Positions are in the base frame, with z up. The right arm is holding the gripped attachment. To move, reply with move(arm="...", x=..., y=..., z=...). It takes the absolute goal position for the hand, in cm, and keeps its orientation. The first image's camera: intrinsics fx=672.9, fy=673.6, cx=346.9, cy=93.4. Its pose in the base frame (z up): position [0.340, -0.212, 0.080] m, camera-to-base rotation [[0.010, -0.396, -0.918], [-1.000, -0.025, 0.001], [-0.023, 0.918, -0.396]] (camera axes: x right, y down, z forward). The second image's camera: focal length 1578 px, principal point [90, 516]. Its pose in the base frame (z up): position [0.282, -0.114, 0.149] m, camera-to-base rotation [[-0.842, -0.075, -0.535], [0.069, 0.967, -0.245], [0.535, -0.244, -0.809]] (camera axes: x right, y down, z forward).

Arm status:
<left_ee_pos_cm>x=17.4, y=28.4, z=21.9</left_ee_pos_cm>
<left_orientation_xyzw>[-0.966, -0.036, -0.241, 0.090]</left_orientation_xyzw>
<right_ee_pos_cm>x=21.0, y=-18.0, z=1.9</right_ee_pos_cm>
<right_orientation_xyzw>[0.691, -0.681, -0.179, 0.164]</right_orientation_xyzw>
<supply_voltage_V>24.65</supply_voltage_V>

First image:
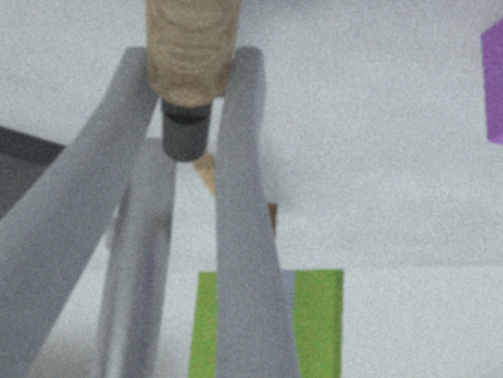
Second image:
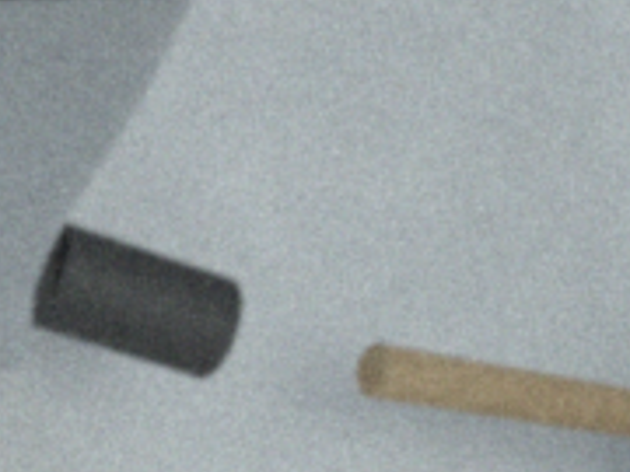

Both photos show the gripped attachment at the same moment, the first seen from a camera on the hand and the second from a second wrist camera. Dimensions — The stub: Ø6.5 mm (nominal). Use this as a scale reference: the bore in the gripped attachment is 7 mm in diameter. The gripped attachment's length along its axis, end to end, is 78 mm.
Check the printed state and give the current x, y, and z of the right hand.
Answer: x=21.0, y=-18.0, z=1.9
